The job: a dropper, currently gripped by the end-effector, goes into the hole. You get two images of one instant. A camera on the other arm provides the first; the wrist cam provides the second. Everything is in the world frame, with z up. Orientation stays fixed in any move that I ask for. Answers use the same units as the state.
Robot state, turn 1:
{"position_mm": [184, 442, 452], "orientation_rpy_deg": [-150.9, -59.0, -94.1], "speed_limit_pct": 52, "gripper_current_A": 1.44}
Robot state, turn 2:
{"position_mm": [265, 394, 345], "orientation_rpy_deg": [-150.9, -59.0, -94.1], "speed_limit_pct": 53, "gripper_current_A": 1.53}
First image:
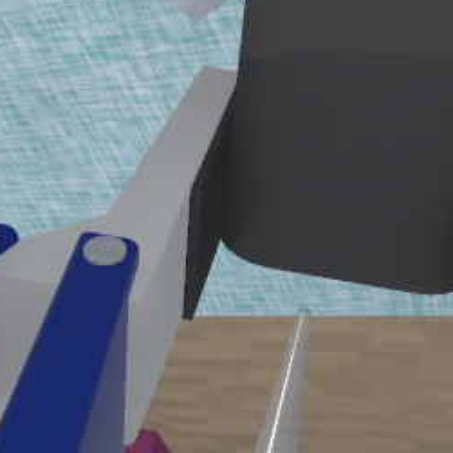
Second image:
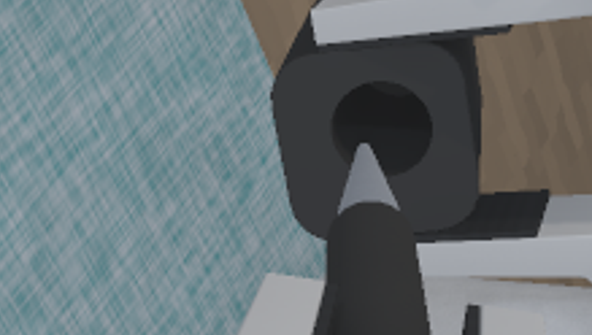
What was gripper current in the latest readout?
1.53 A
